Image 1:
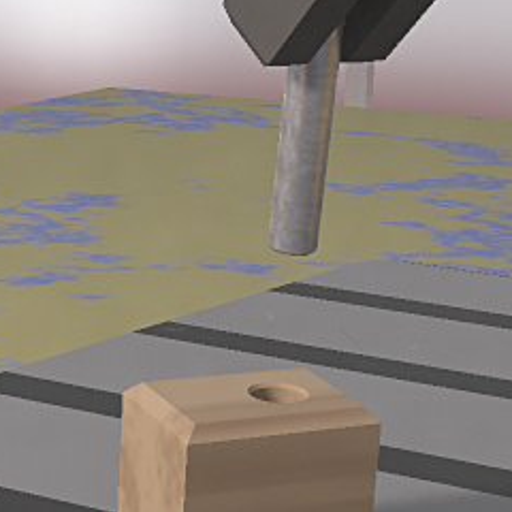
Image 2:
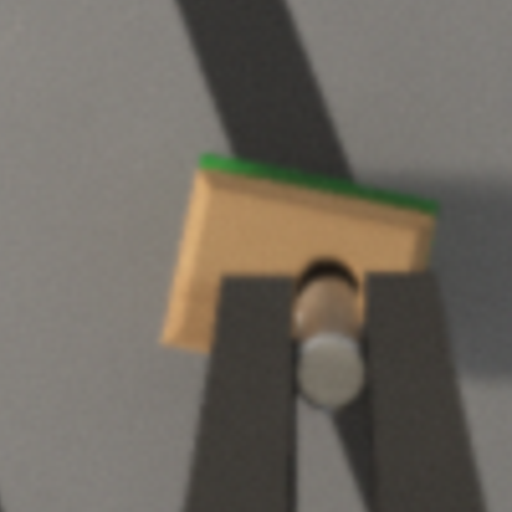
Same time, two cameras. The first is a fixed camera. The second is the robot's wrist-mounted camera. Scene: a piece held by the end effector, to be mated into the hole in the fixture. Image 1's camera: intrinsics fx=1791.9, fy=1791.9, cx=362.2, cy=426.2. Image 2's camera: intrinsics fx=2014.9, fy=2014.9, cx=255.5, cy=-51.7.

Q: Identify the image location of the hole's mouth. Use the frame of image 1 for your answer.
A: (278, 392)
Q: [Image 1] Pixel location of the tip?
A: (292, 249)
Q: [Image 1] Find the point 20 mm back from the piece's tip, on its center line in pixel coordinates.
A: (308, 103)
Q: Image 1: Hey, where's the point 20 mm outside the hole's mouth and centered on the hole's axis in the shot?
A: (288, 253)
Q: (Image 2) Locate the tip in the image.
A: (329, 308)
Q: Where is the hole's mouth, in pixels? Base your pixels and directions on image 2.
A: (329, 291)
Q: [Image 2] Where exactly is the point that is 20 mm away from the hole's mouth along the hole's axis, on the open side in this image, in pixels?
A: (329, 302)
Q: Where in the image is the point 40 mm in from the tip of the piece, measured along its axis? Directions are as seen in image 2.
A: (330, 364)
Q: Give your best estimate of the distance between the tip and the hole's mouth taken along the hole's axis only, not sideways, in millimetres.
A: 20.7 mm
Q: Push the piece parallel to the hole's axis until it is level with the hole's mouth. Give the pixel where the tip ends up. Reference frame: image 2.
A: (329, 296)
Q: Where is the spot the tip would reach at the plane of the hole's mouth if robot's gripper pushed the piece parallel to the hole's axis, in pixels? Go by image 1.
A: (281, 394)
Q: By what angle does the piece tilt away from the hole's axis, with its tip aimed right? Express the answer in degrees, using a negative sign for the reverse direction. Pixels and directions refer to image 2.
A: 0
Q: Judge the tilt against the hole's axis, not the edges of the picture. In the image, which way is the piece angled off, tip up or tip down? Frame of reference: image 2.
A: Tip up
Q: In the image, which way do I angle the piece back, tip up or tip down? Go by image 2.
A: Tip down
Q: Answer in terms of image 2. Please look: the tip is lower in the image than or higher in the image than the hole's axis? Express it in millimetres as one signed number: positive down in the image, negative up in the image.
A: 0.6
